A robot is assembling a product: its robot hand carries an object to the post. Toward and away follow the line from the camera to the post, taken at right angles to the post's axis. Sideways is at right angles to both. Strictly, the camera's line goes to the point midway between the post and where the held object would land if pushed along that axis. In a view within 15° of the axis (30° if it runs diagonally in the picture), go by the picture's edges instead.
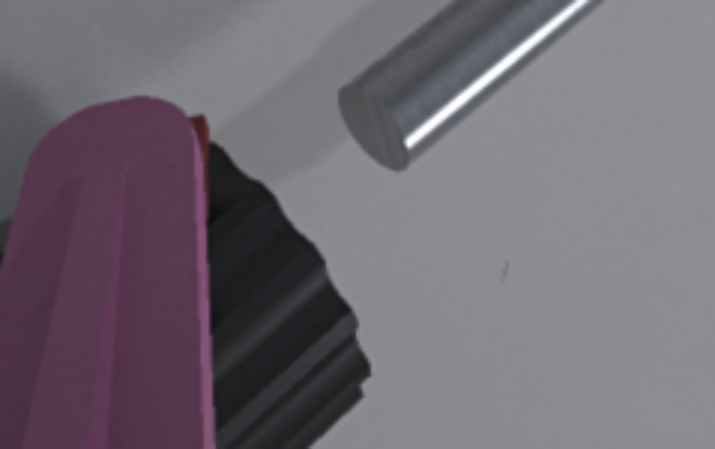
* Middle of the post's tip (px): (373, 128)
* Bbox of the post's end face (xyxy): [337, 85, 409, 171]
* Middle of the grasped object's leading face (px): (255, 263)
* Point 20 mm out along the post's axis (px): (195, 272)
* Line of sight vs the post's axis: 65 degrees

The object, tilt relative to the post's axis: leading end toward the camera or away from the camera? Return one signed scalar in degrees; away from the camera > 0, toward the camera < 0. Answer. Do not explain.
-1

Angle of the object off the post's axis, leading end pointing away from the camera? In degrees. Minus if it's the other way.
-1
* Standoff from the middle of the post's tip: 16 mm
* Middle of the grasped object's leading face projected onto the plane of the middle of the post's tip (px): (391, 151)

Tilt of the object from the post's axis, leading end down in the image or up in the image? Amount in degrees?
1 degree up
